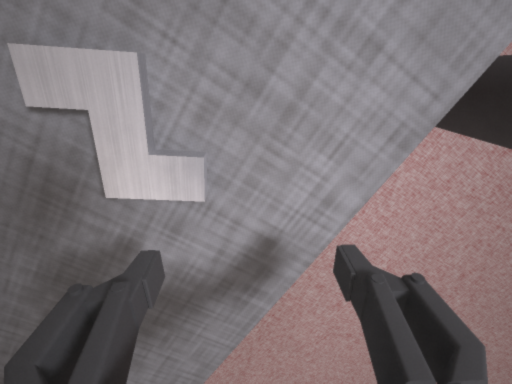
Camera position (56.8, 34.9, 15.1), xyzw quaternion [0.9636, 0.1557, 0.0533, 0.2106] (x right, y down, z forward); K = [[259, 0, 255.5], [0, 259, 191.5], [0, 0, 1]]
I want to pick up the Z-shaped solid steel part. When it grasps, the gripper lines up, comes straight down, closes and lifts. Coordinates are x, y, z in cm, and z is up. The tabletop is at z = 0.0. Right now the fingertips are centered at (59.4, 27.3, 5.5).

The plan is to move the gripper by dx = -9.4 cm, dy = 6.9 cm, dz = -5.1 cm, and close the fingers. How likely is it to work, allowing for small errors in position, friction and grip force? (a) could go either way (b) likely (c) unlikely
c
